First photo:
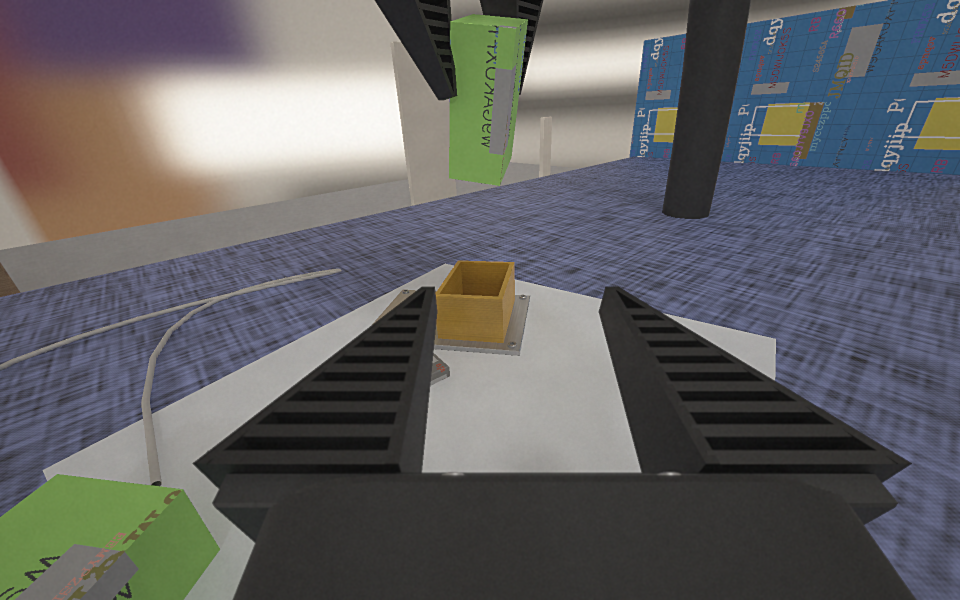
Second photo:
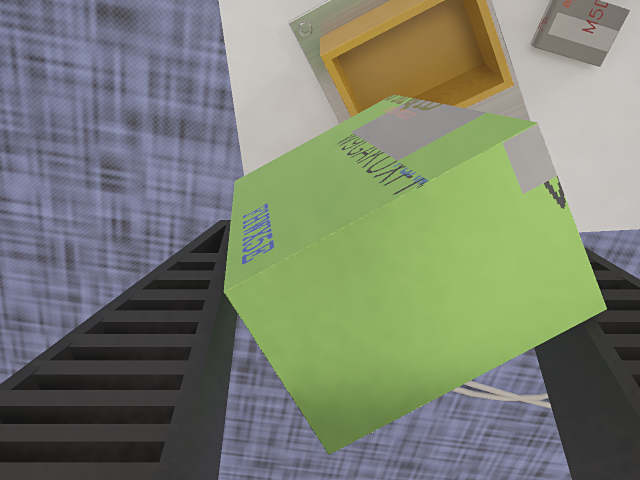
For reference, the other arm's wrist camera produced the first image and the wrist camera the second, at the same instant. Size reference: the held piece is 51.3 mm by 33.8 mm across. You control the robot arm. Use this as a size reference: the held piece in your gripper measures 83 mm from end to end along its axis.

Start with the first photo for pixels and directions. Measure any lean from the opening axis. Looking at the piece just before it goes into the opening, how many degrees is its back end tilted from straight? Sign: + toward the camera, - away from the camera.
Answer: +14°

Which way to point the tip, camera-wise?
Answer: Toward the camera.

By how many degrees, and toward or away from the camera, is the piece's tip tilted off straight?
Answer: 14 degrees, away from the camera.

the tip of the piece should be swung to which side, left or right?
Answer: right

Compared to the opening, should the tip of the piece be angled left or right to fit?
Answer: Right.

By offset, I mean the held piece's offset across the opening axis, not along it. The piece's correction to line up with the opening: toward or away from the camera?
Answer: Toward

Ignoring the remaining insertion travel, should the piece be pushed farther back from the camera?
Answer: No.

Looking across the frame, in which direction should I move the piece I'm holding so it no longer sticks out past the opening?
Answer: To the left.

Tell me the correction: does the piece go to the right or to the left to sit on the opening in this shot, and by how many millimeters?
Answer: To the left, 7 millimeters

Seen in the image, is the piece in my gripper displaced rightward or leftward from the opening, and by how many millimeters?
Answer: Rightward, 7 mm

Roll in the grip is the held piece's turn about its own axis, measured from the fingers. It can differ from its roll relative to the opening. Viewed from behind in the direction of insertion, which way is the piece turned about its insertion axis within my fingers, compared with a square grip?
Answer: Anticlockwise
